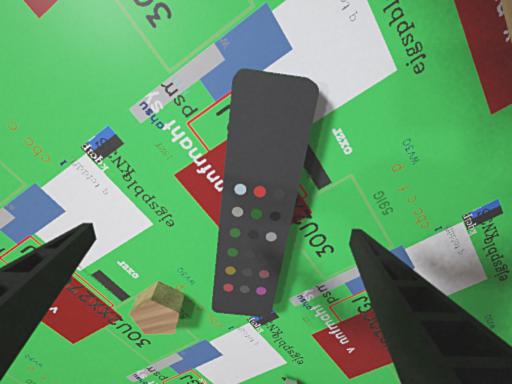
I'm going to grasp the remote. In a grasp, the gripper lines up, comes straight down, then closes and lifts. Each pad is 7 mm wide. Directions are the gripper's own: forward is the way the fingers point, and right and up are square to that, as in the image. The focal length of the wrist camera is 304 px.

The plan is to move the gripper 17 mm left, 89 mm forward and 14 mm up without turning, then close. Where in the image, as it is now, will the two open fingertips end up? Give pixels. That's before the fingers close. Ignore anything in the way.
(133, 125) and (283, 129)

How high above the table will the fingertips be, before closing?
9 mm

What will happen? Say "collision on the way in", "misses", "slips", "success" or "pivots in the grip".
collision on the way in

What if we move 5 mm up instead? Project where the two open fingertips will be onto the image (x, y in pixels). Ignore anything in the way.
(91, 217) and (352, 223)

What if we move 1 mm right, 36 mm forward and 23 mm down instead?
(143, 228) and (324, 232)
